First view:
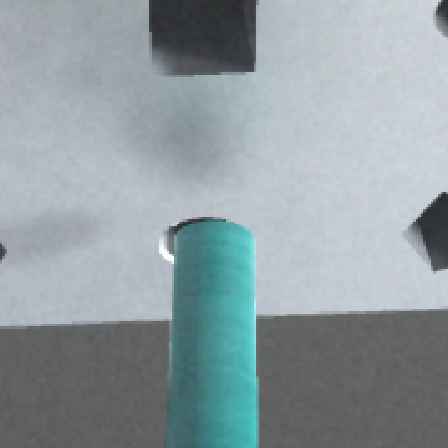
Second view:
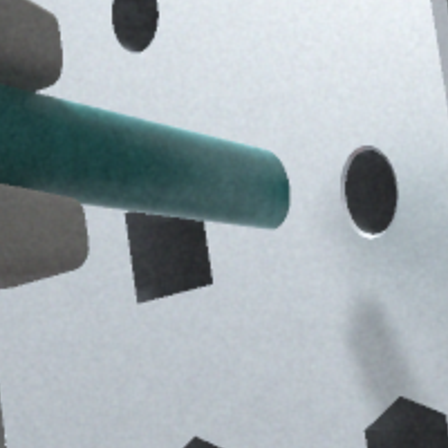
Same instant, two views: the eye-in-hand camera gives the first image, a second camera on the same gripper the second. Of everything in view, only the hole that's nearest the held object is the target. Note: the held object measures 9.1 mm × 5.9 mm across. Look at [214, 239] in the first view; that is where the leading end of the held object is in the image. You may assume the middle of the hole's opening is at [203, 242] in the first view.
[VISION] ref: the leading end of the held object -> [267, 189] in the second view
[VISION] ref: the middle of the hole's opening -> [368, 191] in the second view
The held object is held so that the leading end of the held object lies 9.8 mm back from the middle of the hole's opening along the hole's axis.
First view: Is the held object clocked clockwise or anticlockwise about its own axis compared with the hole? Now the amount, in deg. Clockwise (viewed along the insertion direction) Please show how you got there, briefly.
Across its tip, its midline runs from [174, 238] to [254, 239]
Matched to the hole, that would run from [174, 238] to [254, 239]
So it's rolled about 0°
Final answer: 0 deg

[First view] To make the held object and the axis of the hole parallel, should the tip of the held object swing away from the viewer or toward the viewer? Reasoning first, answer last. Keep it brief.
If it were straight, the held object would be seen about 35° from end-on
It's seen about 40° from end-on
Its rear end leans 40 - 35 = 5° away from the viewer, so its tip points toward the viewer
Final answer: away

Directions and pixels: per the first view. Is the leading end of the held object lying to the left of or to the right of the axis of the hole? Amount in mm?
1.3 mm right

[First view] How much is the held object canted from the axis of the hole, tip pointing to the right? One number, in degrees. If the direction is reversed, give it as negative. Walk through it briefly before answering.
Tip at [214, 239]
30 mm back along its center line: [211, 433]
If it were straight, that would be at [236, 413]
The difference has a component of 26.8 px to the left
At about 10.16 px/mm, that's 26.8 / 10.16 = 2.6 mm
Its rear end leans asin(2.6 / 30) = 5° that way, so its tip points to the right
Final answer: +5

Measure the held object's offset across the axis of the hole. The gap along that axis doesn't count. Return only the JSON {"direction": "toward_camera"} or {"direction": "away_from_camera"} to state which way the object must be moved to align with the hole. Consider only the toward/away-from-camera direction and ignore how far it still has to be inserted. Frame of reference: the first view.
{"direction": "away_from_camera"}

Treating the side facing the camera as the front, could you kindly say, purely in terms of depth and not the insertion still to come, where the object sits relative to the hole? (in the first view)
In front of it

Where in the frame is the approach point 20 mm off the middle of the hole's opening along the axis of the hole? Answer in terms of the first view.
[215, 345]

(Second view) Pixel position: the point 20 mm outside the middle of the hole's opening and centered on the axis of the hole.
[271, 163]

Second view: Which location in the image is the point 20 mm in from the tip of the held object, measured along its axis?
[169, 170]

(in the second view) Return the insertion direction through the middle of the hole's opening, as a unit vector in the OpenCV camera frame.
[0.42, 0.01, 0.91]

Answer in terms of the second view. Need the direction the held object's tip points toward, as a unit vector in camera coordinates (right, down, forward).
[0.33, -0.05, 0.94]

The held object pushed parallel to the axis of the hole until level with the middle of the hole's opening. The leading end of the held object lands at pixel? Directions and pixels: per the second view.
[314, 201]

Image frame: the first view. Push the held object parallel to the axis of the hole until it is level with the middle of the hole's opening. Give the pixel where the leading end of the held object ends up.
[208, 191]

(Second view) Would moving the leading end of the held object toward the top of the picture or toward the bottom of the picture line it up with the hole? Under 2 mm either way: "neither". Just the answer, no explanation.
up
